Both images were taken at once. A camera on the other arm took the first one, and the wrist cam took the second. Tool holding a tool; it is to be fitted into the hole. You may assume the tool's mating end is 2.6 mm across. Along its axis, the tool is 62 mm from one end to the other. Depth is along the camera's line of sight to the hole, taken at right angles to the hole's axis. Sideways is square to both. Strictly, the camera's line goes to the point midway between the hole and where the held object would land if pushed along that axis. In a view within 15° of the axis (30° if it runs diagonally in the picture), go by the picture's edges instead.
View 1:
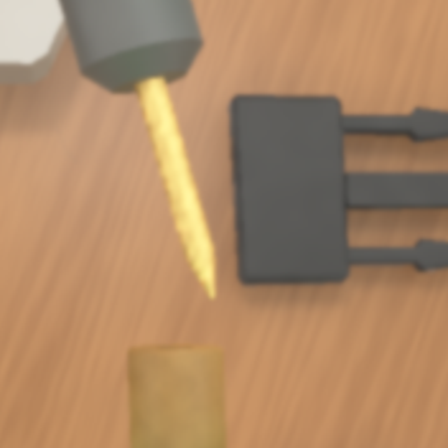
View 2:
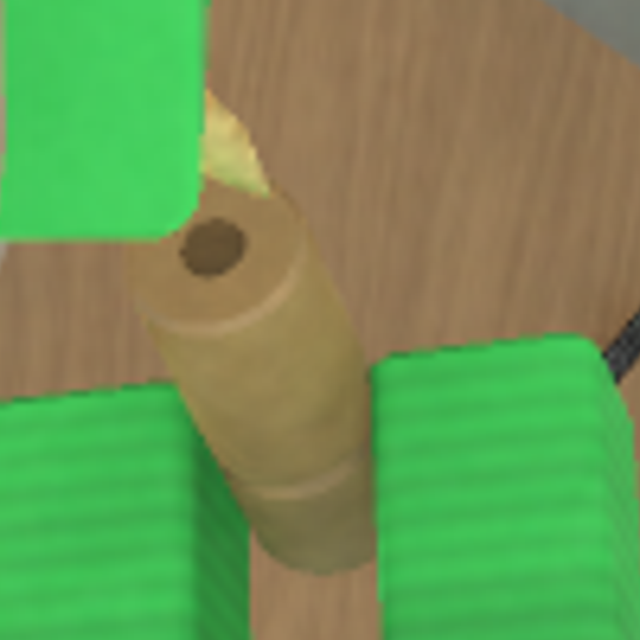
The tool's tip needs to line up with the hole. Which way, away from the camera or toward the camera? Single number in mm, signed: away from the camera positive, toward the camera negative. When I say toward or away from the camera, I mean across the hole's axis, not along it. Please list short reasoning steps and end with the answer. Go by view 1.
View 1: leading end at [212, 298], hole at [175, 346]
View 2: leading end at [266, 195], hole at [213, 247]
Let g be the gap along the axis, d the offset away from view 1's camera, and s the offset to the right in view 1
s ≈ 3.4 mm
In view 1 it looks 4.1 mm out along the axis: 1.0 g + 0.06 d = 4.1
In view 2 it looks 1.0 mm out along the axis: 0.58 g + 0.79 d - 0.2 s = 1.0
Solving: g = 4.2 mm, d = -0.9 mm
=> 0.9
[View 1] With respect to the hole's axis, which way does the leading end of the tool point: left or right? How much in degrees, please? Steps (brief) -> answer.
Leading end at [212, 298]
20 mm back along its center line: [144, 65]
If it were straight, that would be at [205, 55]
The difference has a component of 61.6 px left
At about 12.07 px/mm, that's 61.6 / 12.07 = 5.1 mm
Its tail end leans asin(5.1 / 20) = 15° that way, so its leading end points right
=> right, 15 deg
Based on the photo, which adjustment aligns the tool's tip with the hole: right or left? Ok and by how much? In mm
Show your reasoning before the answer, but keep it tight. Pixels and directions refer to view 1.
Leading end at [212, 298], hole at [175, 346]
Gap along the axis ≈ 4.2 mm
Pushed straight in, it lands at [214, 347]
Its miss has a component of 38.8 px right
Scale that way ≈ 11.57 px/mm
Offset = 38.8 / 11.57 = 3.4 mm
=> left, 3.4 mm
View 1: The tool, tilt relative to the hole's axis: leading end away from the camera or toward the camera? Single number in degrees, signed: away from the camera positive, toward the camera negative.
-3
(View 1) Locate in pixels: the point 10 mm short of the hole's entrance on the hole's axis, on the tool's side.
[171, 229]
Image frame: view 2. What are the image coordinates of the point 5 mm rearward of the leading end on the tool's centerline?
[208, 136]
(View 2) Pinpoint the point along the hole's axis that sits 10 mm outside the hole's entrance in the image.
[153, 122]
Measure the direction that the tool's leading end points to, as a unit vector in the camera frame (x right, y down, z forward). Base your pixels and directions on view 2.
[0.49, 0.59, 0.64]
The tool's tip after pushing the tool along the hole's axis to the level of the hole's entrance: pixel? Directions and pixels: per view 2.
[289, 246]
